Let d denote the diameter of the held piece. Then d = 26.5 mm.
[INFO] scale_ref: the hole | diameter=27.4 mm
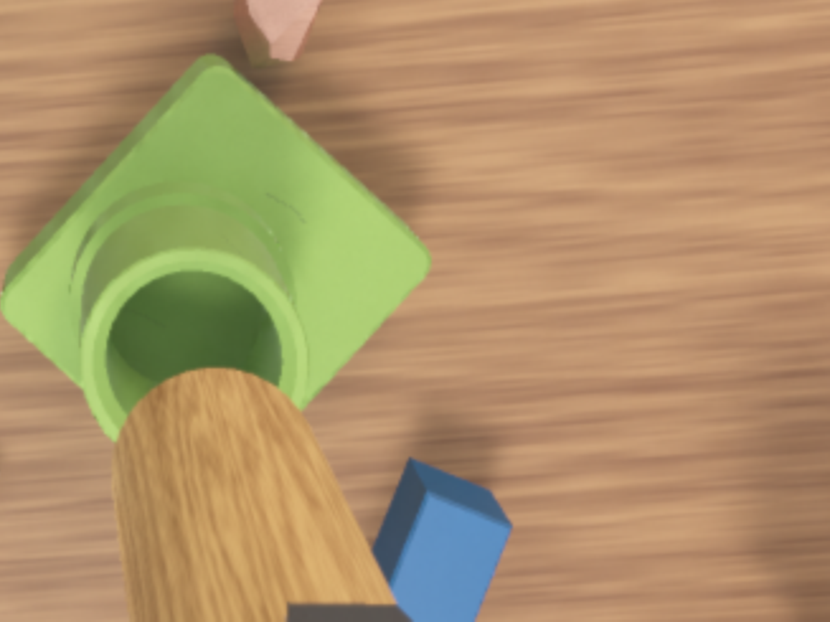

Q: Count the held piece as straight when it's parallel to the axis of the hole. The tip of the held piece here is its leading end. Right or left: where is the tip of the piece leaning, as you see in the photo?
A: left
